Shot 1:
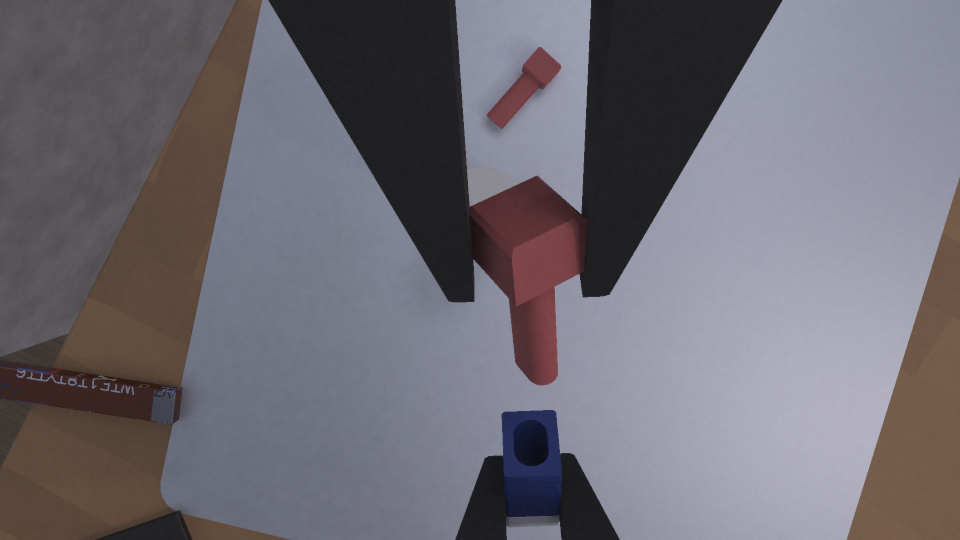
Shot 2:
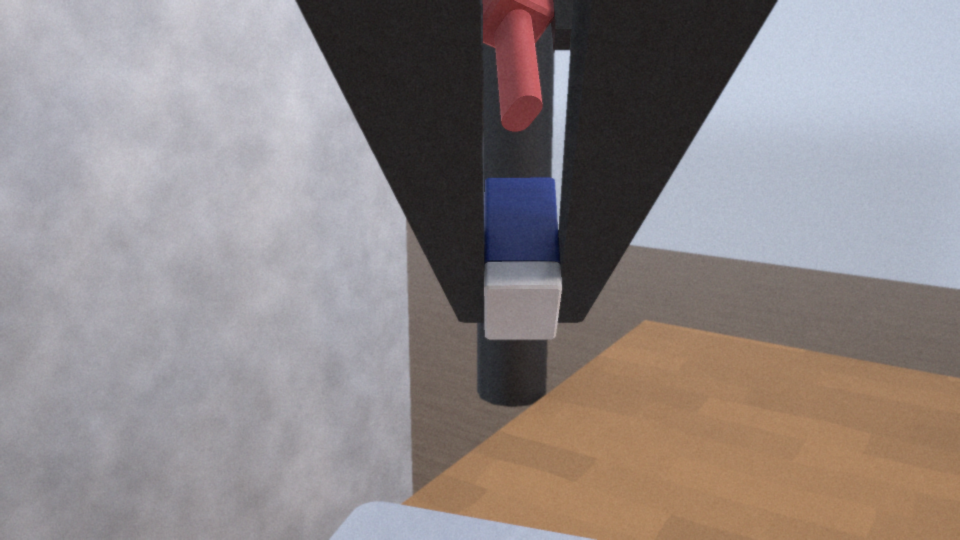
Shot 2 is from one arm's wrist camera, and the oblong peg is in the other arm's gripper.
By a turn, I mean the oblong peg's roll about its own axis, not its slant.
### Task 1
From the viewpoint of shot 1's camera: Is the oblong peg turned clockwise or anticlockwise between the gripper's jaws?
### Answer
anticlockwise

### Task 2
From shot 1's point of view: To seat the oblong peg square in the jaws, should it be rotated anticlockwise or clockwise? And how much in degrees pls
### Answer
30° clockwise

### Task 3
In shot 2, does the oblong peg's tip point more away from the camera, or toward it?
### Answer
toward

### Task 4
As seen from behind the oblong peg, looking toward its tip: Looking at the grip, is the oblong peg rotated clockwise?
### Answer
no

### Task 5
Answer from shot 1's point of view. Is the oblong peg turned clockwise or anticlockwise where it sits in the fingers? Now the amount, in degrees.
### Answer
30° anticlockwise
